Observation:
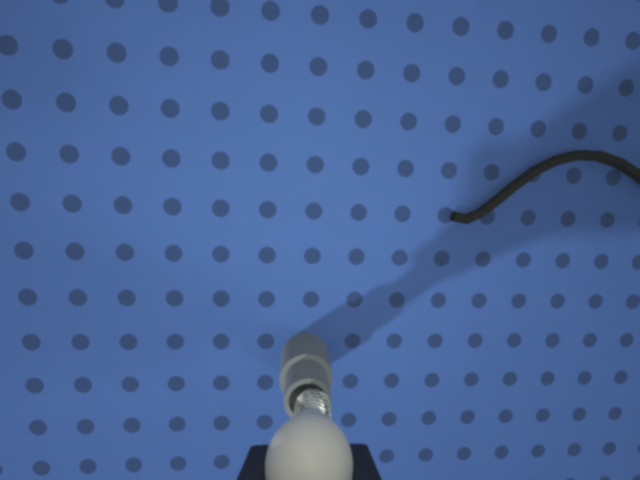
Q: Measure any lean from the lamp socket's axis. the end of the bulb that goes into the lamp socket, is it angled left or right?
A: right
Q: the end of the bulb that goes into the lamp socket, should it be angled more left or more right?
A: left
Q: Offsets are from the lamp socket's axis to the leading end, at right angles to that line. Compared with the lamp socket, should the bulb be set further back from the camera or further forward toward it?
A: Further back
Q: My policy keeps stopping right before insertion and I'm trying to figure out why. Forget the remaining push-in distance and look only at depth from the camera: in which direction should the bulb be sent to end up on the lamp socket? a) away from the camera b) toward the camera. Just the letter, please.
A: a
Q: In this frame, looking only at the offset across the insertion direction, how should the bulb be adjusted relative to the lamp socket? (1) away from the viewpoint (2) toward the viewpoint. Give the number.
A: 1
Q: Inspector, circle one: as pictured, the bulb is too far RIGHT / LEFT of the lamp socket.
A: Right
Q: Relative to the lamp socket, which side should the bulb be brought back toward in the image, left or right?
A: Left
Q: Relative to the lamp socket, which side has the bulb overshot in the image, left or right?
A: Right
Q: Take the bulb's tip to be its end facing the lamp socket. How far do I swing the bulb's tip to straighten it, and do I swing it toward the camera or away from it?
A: 5.4°, toward the camera
